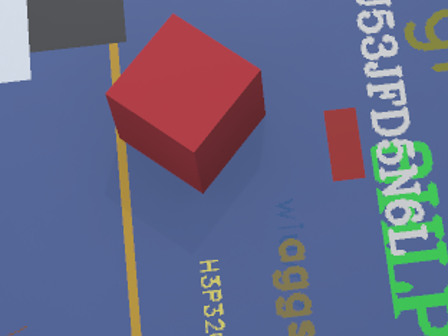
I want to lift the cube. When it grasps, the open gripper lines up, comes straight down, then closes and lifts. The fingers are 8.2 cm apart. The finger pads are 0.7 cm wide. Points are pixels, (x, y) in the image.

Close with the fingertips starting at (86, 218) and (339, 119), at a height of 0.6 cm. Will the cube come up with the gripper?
No
